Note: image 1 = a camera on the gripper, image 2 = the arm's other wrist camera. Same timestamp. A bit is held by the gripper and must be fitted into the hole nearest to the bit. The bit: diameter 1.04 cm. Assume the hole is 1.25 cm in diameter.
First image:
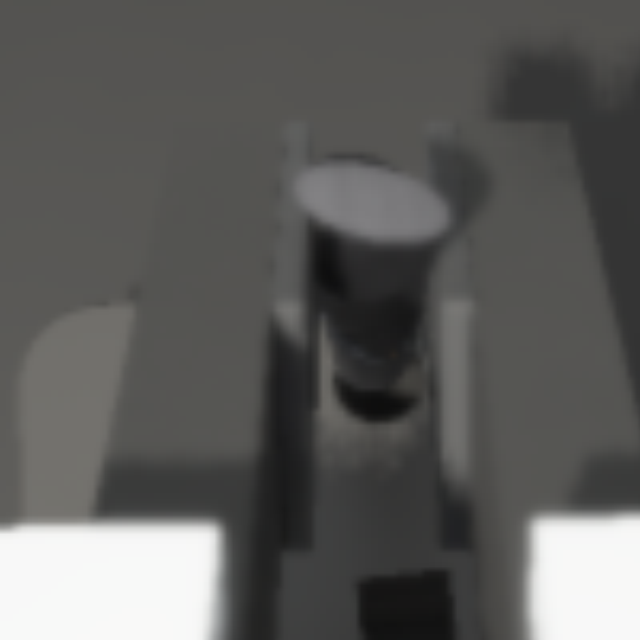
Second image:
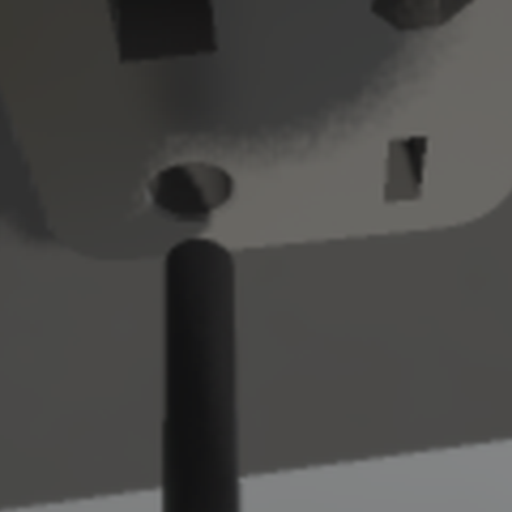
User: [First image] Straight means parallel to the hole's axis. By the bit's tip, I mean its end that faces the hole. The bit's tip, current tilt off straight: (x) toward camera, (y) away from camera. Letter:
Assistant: y
